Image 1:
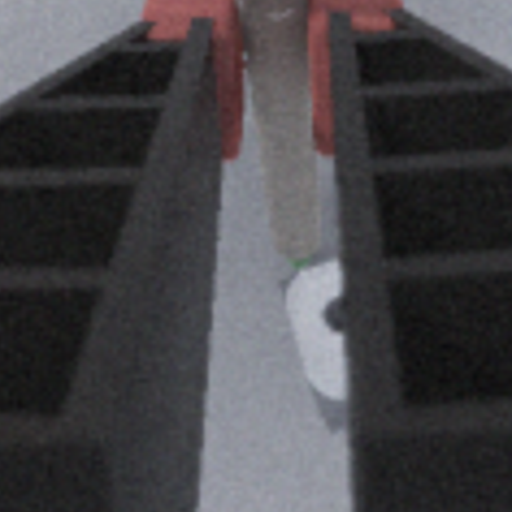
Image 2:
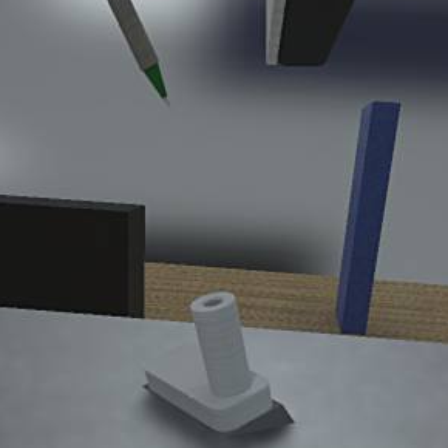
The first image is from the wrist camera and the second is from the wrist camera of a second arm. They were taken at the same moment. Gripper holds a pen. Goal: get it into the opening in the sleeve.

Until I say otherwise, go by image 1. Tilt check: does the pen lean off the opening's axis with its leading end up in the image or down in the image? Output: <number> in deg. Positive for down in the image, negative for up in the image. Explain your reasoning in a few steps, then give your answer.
Leading end at (300, 271)
50 mm back along its center line: (285, 134)
If it were straight, that would be at (252, 224)
The difference has a component of 92.0 px up in the image
At about 7.8 px/mm, that's 92.0 / 7.8 = 11.8 mm
Its tail end leans asin(11.8 / 50) = 14° that way, so its leading end points down in the image
Final answer: 14
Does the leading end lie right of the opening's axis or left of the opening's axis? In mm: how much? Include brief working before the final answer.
Leading end at (300, 271), opening at (344, 313)
Gap along the axis ≈ 77.7 mm
Pushed straight in, it lands at (343, 314)
Its miss has a component of 0.6 px left
Scale that way ≈ 4.83 px/mm
Offset = 0.6 / 4.83 = 0.1 mm
Final answer: 0.1 mm left
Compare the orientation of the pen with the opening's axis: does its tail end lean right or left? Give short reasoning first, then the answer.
Leading end at (300, 271)
50 mm back along its center line: (285, 134)
If it were straight, that would be at (252, 224)
The difference has a component of 32.2 px right
At about 8.07 px/mm, that's 32.2 / 8.07 = 4.0 mm
Its tail end leans asin(4.0 / 50) = 5° that way, so its leading end points left
Final answer: right
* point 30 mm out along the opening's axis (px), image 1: (330, 300)
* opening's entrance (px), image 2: (212, 301)
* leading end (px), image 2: (169, 107)
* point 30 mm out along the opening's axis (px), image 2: (197, 234)
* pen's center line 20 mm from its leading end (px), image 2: (143, 50)
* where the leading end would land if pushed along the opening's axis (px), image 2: (212, 301)
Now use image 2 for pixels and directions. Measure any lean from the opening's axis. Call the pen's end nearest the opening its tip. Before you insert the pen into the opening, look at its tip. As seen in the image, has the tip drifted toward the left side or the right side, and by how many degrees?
The right side, 14 degrees
